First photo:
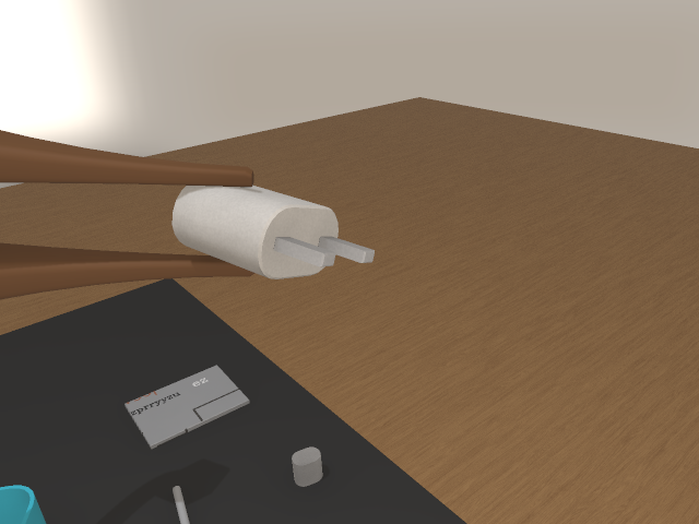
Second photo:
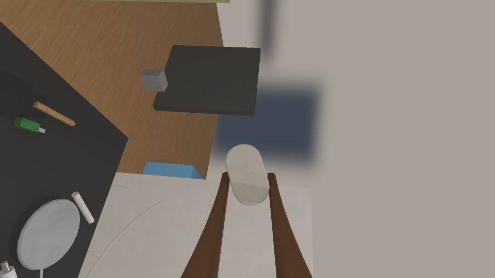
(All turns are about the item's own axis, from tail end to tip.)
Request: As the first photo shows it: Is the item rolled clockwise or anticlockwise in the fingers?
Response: Clockwise

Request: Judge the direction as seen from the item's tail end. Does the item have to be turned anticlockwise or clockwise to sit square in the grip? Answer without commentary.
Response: Clockwise

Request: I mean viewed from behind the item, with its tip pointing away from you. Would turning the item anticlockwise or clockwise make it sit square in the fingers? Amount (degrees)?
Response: Clockwise, 17.7°
